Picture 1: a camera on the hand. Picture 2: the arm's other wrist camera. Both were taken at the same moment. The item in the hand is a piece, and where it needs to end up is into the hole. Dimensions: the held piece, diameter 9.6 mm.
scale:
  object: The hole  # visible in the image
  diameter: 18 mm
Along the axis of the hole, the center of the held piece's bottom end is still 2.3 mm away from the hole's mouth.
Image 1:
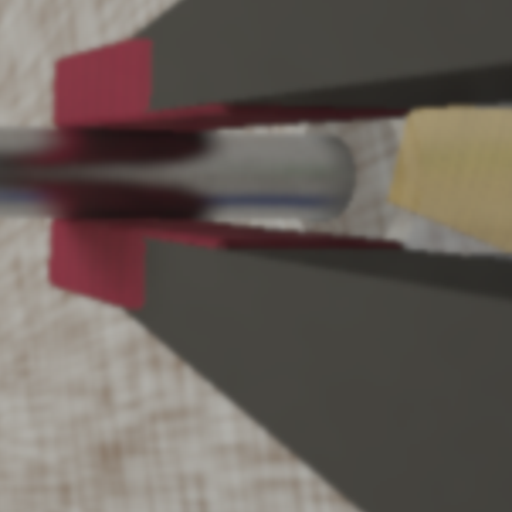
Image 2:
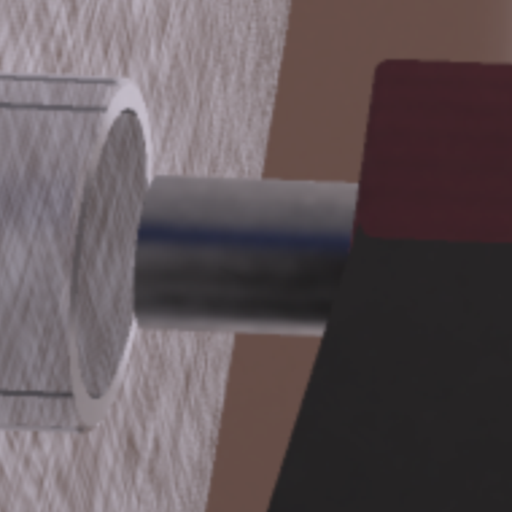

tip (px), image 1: (326, 177)
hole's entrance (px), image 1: (344, 178)
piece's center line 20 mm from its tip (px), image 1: (159, 174)
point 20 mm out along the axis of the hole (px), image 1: (179, 175)
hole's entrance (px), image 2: (115, 249)
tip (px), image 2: (150, 250)
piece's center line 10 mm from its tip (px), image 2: (305, 257)
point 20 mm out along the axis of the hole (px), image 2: (424, 261)
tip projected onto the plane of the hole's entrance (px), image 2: (115, 249)
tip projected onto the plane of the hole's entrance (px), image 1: (344, 178)
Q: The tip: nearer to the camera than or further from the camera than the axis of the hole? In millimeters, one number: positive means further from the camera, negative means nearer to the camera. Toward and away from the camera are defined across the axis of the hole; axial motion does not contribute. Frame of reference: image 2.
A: 0.0
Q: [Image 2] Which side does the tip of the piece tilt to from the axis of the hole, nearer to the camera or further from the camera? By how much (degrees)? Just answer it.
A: 0°
